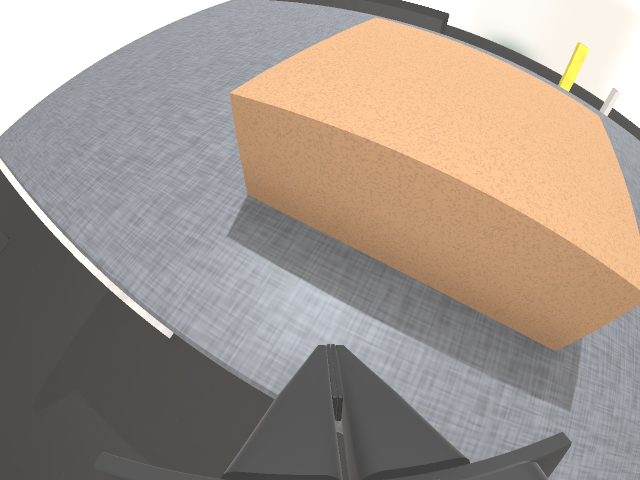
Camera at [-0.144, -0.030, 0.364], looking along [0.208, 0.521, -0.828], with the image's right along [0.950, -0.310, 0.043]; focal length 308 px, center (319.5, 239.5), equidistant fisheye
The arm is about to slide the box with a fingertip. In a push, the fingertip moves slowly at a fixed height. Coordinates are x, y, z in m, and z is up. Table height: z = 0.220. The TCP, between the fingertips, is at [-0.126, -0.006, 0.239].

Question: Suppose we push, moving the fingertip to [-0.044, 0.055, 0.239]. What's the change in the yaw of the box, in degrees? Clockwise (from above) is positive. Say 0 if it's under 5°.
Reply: 0

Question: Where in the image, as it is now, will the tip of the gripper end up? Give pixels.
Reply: [429, 204]

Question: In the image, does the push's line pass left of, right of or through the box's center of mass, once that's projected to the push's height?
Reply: Through it

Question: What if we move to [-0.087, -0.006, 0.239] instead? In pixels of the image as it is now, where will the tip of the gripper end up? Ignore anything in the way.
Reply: [412, 326]

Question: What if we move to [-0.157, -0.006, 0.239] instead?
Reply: [257, 376]

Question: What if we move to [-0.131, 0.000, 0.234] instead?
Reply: [313, 348]

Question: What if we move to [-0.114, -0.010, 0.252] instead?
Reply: [367, 347]
